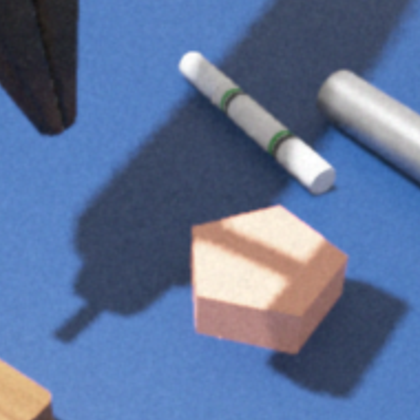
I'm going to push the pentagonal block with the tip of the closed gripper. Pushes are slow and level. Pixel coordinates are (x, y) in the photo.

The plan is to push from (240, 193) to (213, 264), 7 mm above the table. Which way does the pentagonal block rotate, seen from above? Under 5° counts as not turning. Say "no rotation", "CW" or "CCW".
CCW

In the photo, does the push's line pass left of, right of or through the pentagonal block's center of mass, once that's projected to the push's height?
Left of it

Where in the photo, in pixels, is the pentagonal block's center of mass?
(261, 277)
